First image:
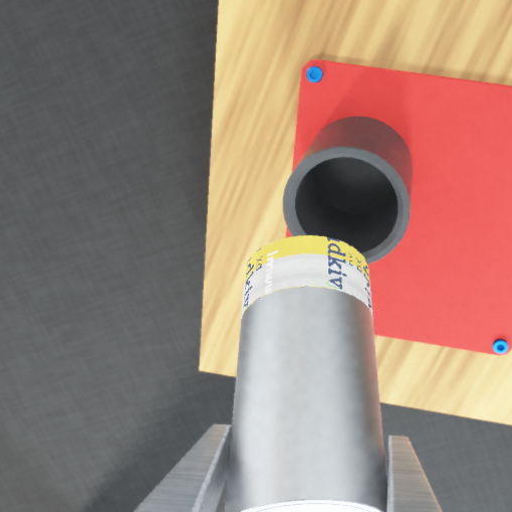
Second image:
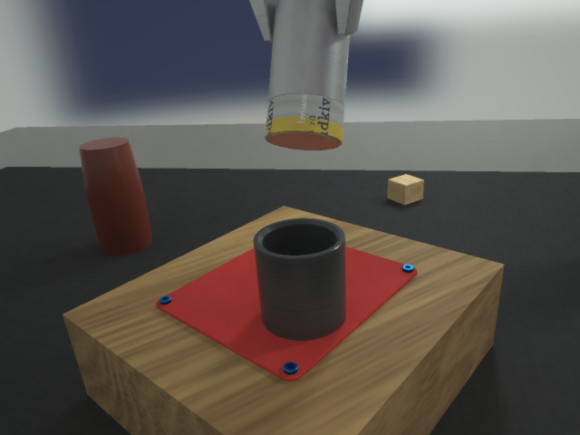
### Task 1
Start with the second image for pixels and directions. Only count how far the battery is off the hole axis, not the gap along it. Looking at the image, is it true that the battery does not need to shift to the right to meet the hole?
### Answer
Yes
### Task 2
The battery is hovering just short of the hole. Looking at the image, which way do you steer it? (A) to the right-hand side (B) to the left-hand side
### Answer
B
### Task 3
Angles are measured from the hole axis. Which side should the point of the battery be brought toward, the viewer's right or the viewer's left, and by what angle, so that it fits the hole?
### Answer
The viewer's right, 8°
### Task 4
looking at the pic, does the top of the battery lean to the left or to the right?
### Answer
right
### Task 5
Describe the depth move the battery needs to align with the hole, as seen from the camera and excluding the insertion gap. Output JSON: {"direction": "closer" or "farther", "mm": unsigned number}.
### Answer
{"direction": "farther", "mm": 2.0}
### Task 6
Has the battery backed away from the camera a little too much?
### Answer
No
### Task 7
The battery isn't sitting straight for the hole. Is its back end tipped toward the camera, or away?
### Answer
Away
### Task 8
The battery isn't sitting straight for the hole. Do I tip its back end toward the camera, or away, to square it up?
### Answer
Toward
